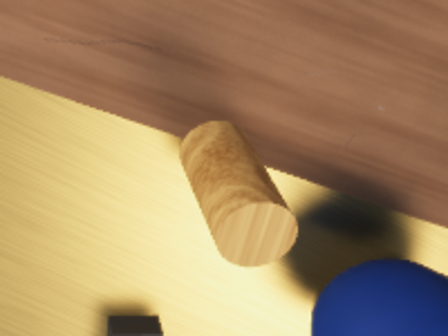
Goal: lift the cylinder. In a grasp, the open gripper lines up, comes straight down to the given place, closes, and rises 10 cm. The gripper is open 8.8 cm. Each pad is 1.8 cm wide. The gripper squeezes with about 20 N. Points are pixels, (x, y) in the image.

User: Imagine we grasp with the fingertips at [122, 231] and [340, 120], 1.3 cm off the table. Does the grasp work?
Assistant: Yes.
